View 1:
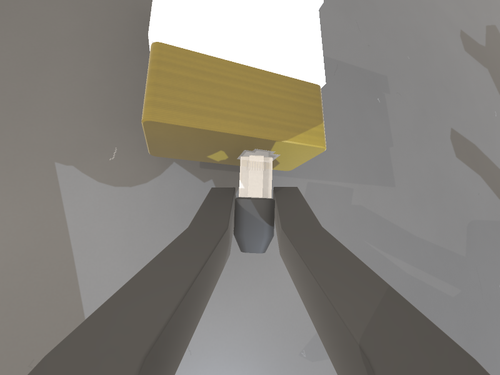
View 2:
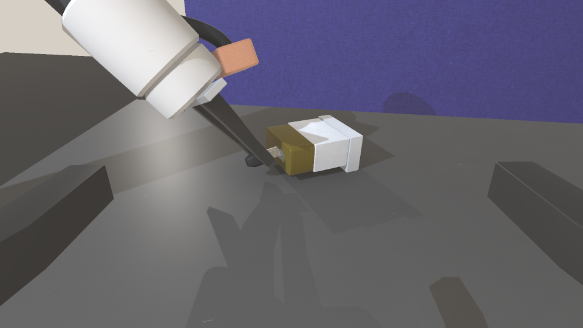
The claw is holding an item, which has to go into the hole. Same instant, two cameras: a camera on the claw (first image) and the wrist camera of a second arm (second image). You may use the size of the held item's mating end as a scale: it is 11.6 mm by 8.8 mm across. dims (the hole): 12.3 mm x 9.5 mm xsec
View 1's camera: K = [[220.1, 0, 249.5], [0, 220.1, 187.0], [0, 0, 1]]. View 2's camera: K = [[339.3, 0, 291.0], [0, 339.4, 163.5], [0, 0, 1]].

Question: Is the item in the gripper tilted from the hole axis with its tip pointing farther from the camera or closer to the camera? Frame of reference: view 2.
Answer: Closer
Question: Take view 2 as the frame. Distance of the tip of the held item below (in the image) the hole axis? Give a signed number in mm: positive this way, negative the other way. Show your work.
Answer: Tip at (278, 151), hole at (281, 155)
Gap along the axis ≈ 2.3 mm
Pushed straight in, it lands at (280, 151)
Its miss has a component of 4.2 px up in the image
Scale that way ≈ 0.99 px/mm
Offset = 4.2 / 0.99 = 4.2 mm
So: -4.2
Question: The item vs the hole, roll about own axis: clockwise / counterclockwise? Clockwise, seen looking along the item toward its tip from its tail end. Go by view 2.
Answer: Counterclockwise
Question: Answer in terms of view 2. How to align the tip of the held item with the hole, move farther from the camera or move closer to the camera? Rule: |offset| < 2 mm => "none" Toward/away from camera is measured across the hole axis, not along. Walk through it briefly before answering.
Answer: View 2: tip at (278, 151), hole at (281, 155)
View 1: tip at (256, 158), hole at (258, 156)
Let g be the gap along the axis, d the offset away from view 2's camera, and s the offset downward in view 2
s ≈ -4.3 mm
In view 2 it looks 2.2 mm out along the axis: 0.93 g + 0.37 d = 2.2
In view 1 it looks -0.6 mm across the axis (right is positive): -0.99 d + 0.12 s = -0.6
Solving: g = 2.3 mm, d = 0.1 mm
So: none
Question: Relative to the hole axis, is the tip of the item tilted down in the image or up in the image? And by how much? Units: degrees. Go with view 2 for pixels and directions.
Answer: Up, 8°
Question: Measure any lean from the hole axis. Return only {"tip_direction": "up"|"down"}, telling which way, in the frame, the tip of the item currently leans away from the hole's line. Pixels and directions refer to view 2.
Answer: {"tip_direction": "up"}
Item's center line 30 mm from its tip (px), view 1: (253, 239)
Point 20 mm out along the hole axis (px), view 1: (258, 207)
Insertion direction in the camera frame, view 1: [0.00, -0.97, 0.23]
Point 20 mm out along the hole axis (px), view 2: (262, 158)
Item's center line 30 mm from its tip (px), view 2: (250, 161)
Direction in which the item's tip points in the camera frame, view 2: [0.89, -0.32, 0.32]
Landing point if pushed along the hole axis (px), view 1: (256, 152)
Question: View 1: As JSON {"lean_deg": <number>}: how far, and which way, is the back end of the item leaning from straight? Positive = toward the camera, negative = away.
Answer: {"lean_deg": -8}
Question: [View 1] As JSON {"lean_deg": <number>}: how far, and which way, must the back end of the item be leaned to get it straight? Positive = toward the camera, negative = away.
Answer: {"lean_deg": 8}
